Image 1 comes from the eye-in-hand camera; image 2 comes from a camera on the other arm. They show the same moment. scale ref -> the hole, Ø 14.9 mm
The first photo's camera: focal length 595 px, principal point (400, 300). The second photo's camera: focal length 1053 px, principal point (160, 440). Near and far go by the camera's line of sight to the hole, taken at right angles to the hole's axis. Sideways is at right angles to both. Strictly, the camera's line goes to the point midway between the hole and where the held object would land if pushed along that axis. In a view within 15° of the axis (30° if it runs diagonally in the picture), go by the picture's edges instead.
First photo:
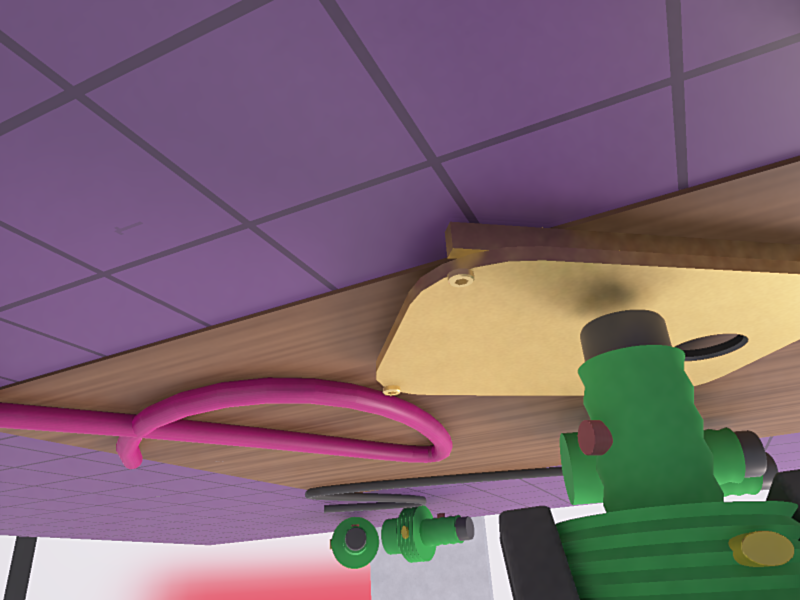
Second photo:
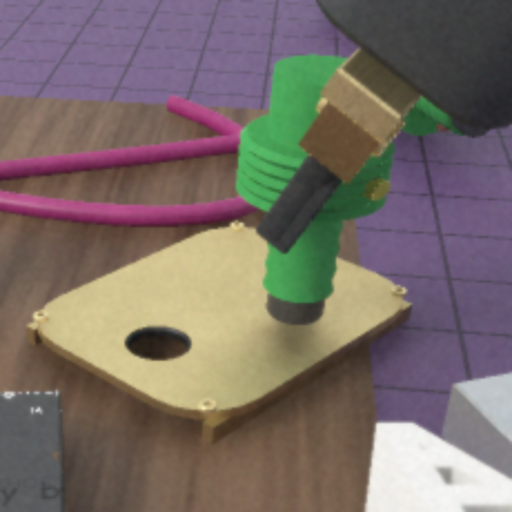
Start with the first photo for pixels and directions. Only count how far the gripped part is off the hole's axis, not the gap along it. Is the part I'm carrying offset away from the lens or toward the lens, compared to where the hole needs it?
It's offset toward the lens.

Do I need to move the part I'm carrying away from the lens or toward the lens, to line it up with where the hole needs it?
I need to move it away from the lens.

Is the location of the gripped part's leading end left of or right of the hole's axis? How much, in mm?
14 mm left
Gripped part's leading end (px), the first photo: (620, 326)
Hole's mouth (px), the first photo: (706, 348)
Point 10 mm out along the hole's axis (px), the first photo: (719, 393)
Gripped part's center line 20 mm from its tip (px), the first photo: (647, 439)
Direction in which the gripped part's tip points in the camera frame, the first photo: [-0.04, -0.89, 0.45]
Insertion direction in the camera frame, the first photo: [-0.06, -0.90, 0.44]
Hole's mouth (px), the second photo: (158, 342)
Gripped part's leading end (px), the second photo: (294, 311)
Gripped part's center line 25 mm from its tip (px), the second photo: (306, 218)
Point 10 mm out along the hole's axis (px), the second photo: (158, 306)
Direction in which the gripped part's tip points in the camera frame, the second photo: [-0.04, 0.81, 0.59]
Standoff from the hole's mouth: 3 mm
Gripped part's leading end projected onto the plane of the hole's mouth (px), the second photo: (293, 323)
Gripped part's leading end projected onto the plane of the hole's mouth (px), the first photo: (616, 309)
